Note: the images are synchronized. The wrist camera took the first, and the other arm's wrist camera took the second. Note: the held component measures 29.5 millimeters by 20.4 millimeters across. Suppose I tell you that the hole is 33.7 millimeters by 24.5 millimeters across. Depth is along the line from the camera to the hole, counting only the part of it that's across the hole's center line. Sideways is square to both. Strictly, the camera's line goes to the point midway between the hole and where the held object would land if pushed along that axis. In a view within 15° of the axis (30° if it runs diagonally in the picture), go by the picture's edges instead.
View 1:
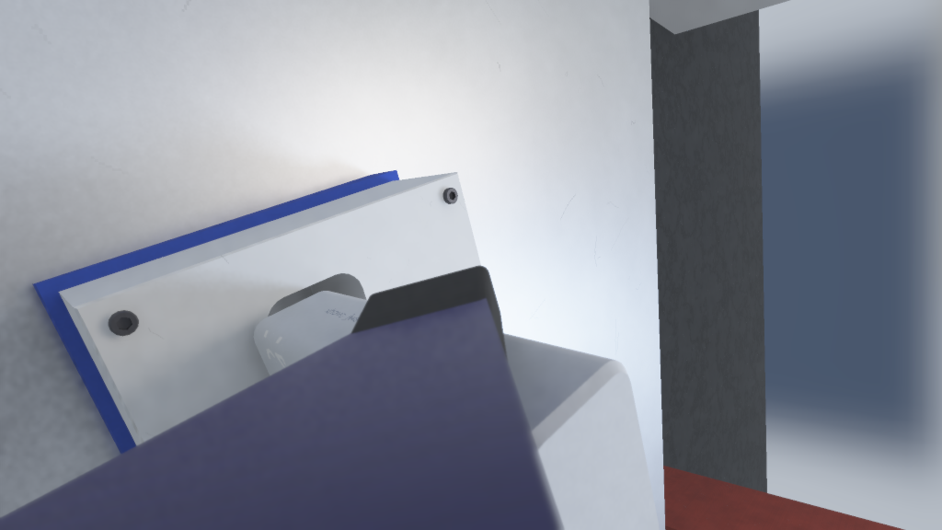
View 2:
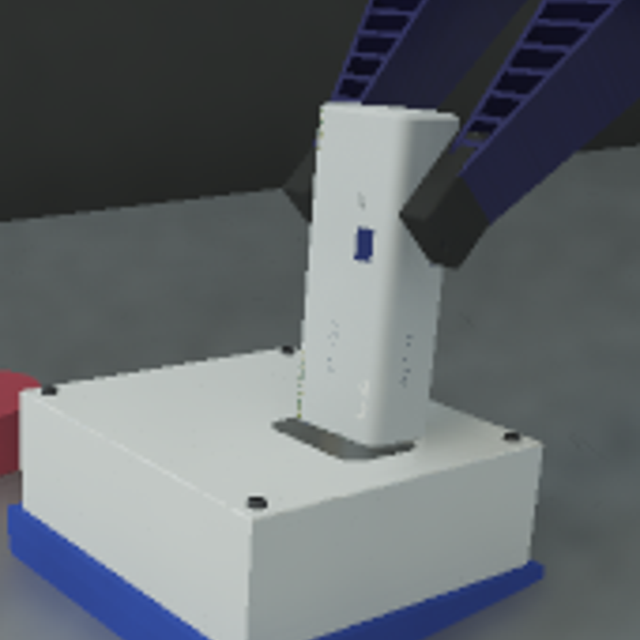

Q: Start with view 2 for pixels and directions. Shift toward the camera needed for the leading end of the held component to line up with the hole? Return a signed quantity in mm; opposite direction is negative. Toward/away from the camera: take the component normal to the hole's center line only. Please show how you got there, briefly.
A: View 2: tip at (359, 429), hole at (342, 435)
View 1: tip at (314, 361), hole at (333, 351)
Let g be the gap along the axis, d the offset away from view 2's camera, and s the offset to the right in view 2
s ≈ 4.0 mm
In view 2 it looks 1.7 mm out along the axis: 0.94 g + 0.33 d = 1.7
In view 1 it looks 3.6 mm across the axis (down is positive): 1.0 d + 0.03 s = 3.6
Solving: g = 0.6 mm, d = 3.5 mm
So: 3.5
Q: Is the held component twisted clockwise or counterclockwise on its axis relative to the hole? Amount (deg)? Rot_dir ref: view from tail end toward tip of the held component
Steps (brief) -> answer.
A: Across its tip, its midline runs from (322, 415) to (398, 444)
Matched to the hole, that would run from (323, 415) to (397, 444)
So it's rolled about 2° counterclockwise
So: counterclockwise, 2°
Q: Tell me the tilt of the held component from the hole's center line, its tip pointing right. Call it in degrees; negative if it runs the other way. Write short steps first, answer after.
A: Tip at (359, 429)
50 mm back along its center line: (378, 230)
If it were straight, that would be at (375, 230)
The difference has a component of 2.7 px right
At about 4.22 px/mm, that's 2.7 / 4.22 = 0.6 mm
Its tail end leans asin(0.6 / 50) = 1° that way, so its tip points left
So: -1
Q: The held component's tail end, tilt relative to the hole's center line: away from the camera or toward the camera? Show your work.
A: If it were straight, the held component would be seen about 71° from end-on
It's seen about 73° from end-on
Its tail end leans 73 - 71 = 2° away from the camera, so its tip points toward the camera
So: away
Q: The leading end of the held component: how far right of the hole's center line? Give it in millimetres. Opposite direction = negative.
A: 4.0
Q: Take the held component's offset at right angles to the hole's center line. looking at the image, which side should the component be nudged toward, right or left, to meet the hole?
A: left
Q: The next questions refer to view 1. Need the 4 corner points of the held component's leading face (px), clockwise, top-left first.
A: (253, 328), (328, 291), (366, 390), (300, 433)
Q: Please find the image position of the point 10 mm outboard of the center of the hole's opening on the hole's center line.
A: (355, 358)
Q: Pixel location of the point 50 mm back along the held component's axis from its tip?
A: (450, 429)
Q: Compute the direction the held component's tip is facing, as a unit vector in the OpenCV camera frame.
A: [-0.65, -0.07, 0.75]
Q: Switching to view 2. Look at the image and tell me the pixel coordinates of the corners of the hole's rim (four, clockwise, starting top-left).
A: (261, 423), (334, 408), (425, 446), (351, 465)
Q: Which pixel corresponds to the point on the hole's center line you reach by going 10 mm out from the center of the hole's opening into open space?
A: (345, 396)
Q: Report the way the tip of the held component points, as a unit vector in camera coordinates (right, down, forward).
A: [-0.07, 0.95, 0.30]
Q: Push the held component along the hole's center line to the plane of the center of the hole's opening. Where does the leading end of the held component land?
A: (359, 431)
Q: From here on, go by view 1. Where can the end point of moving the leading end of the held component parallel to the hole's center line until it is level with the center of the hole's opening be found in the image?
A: (313, 361)
